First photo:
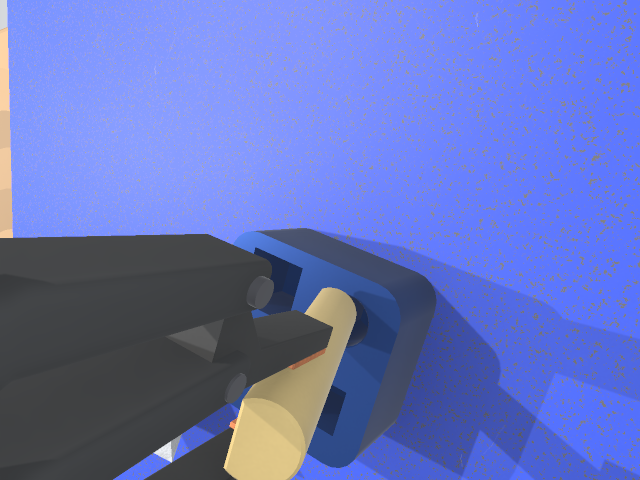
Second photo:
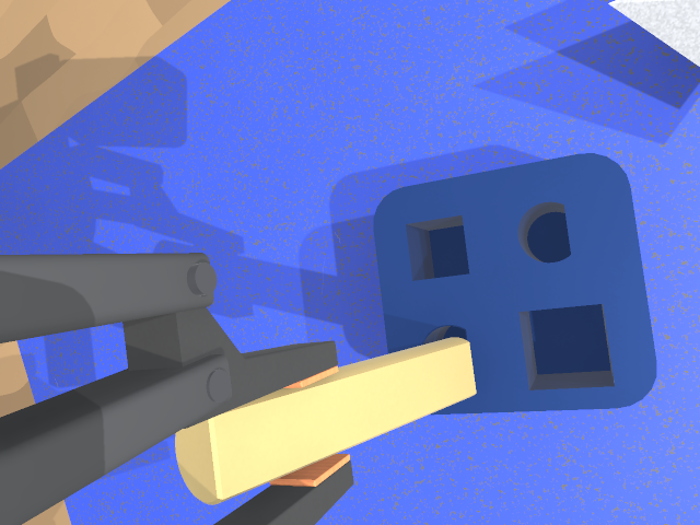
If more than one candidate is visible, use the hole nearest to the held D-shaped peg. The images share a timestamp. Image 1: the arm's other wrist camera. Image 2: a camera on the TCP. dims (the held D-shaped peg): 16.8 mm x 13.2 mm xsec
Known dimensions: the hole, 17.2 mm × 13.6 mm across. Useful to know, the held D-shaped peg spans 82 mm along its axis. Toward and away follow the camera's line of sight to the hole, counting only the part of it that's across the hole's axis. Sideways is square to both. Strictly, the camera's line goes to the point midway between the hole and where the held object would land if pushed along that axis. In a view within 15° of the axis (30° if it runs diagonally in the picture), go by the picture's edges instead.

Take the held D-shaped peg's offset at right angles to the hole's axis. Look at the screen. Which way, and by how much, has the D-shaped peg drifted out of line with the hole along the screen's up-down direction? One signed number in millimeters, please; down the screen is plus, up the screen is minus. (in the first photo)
-4.1 mm
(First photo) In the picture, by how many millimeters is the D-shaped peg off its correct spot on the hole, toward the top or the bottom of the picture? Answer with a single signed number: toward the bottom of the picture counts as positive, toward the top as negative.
-4.1 mm
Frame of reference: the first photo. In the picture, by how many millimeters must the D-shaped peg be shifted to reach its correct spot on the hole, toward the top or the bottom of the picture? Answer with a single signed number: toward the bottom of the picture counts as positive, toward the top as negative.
+4.1 mm
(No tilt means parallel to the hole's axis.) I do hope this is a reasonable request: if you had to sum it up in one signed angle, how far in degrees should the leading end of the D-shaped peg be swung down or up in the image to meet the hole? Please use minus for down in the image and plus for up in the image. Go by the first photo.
-13°
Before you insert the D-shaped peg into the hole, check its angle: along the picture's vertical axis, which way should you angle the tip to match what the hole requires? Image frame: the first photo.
Down
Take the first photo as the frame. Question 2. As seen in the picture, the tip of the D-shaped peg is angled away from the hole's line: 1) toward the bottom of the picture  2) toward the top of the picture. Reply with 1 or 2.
2
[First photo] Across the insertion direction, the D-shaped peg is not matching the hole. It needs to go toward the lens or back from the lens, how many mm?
Toward the lens, 0.7 mm.
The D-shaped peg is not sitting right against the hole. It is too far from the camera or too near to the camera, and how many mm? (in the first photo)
Too far from the camera, by 0.7 mm.
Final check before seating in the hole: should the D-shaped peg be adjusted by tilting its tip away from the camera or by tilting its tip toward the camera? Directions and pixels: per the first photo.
It should be adjusted by tilting its tip 17° toward the camera.
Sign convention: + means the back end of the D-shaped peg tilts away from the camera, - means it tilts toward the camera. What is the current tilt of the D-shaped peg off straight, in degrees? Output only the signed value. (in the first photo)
-17
